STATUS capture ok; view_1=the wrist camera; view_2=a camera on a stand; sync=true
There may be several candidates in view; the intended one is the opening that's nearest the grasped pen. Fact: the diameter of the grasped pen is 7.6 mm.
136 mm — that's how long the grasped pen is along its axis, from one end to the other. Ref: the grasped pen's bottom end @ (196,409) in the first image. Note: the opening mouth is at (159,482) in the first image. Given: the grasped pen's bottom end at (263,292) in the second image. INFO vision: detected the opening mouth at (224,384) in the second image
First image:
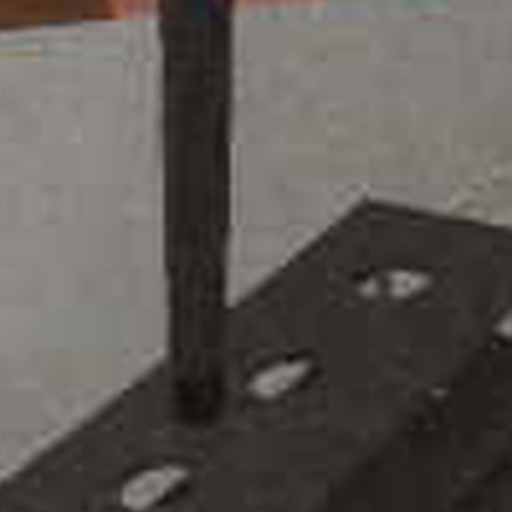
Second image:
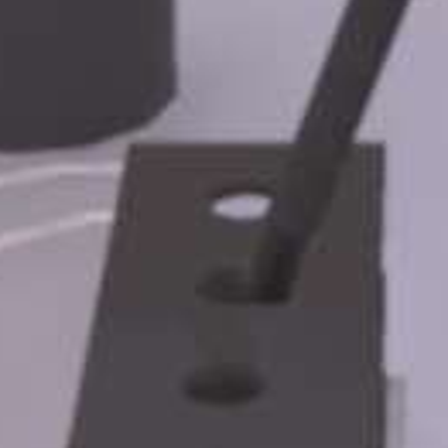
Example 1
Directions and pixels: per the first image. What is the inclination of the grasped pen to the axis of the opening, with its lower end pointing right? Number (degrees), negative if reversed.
-7
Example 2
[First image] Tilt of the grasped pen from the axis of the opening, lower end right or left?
Left
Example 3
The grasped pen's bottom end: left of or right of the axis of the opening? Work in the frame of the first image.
Right
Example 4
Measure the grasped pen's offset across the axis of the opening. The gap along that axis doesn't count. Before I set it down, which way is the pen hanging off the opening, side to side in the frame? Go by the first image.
Right
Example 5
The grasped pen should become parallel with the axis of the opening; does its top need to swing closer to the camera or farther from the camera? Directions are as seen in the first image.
Farther
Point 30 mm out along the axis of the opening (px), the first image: (116,308)
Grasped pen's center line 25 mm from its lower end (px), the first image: (196,294)
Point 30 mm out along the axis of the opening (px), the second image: (217,189)
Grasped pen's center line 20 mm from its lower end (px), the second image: (308,178)
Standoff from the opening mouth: 12 mm
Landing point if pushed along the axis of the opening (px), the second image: (265,367)
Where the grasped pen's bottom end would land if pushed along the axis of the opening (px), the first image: (211,475)
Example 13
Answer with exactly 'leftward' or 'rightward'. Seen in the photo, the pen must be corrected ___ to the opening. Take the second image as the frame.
leftward
